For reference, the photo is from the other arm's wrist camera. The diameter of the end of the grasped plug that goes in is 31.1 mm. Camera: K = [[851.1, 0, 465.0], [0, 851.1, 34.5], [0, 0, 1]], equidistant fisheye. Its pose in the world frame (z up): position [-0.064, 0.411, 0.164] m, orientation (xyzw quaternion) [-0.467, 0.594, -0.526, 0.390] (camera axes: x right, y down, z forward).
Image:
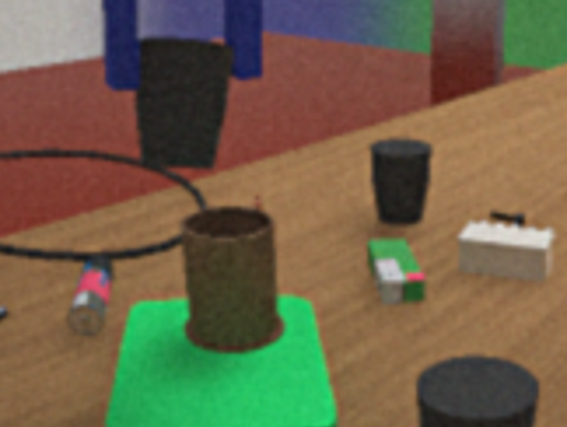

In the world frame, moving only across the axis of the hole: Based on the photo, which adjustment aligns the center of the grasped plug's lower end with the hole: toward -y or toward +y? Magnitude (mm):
-y, 15.3 mm
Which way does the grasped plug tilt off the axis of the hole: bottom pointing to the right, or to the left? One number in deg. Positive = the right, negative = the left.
-5
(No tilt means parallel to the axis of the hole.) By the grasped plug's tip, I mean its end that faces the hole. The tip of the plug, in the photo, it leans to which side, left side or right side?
left
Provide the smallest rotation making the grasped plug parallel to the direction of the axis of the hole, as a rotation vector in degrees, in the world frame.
[-5, -16, 0]
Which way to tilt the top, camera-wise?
Toward the camera.
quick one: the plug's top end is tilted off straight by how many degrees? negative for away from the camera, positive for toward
-16°
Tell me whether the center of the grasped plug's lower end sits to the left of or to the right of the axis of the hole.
Left
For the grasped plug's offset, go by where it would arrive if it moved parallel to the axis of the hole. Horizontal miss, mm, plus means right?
-16.2 mm
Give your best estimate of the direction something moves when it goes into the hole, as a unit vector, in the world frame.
[0.00, 0.00, -1.00]
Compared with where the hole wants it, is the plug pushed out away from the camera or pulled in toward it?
Pulled in
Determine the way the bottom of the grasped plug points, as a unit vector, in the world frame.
[-0.28, 0.08, -0.96]
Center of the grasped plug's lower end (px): [177, 167]
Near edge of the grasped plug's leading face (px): [177, 168]
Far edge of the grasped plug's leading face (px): [177, 166]
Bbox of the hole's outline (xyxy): [184, 206, 270, 237]
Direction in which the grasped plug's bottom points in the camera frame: [-0.03, 0.99, -0.15]
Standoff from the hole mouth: 25.9 mm
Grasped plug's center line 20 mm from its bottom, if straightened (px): [174, 107]
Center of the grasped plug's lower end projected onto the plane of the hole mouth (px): [182, 240]
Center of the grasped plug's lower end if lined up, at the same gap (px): [224, 152]
